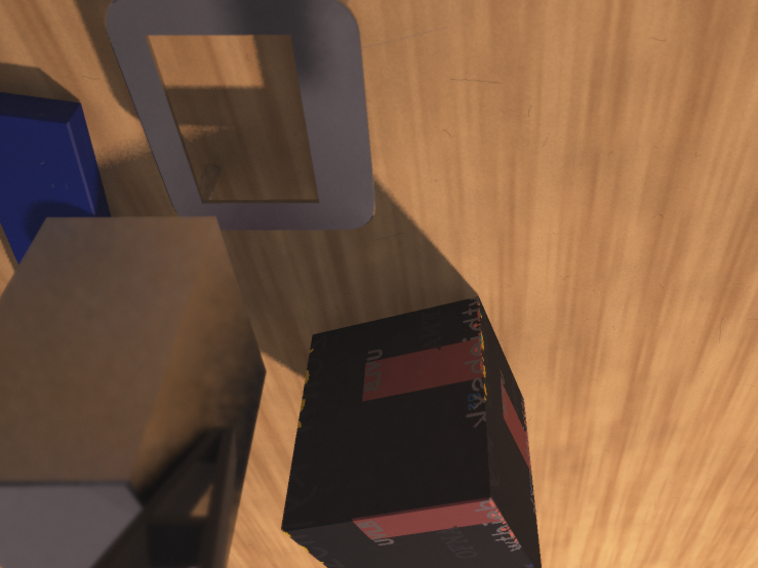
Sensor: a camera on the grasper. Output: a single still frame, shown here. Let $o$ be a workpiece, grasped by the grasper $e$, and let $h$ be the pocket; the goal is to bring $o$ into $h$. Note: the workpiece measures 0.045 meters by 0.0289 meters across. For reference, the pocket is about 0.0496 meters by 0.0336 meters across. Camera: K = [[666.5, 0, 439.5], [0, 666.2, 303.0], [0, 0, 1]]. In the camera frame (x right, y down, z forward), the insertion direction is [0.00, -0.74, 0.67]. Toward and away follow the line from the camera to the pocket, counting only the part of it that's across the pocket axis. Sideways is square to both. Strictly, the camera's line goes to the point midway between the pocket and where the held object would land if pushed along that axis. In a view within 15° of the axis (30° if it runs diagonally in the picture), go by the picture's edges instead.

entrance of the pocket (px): (241, 128)
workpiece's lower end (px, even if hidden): (171, 302)
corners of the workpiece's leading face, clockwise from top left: (52, 217), (214, 216), (264, 368), (138, 369)
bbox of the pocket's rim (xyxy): [145, 35, 319, 203]
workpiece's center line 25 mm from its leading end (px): (133, 410)
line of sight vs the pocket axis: 36°
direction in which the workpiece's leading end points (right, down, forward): [-0.01, -0.74, 0.67]
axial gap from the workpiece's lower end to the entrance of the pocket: 61.0 mm
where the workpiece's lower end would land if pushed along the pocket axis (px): (234, 127)
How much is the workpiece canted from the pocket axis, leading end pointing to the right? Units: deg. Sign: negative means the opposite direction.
0
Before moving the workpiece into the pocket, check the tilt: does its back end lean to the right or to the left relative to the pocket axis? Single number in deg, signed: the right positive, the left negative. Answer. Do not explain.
0
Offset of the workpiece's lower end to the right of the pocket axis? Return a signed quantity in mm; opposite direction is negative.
-1.7
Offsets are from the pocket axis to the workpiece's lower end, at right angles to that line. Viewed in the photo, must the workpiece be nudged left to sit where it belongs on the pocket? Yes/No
No
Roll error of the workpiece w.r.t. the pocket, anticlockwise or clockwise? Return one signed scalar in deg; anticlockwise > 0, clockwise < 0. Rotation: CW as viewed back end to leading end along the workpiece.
0
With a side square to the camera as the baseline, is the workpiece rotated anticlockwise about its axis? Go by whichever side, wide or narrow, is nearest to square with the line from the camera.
yes
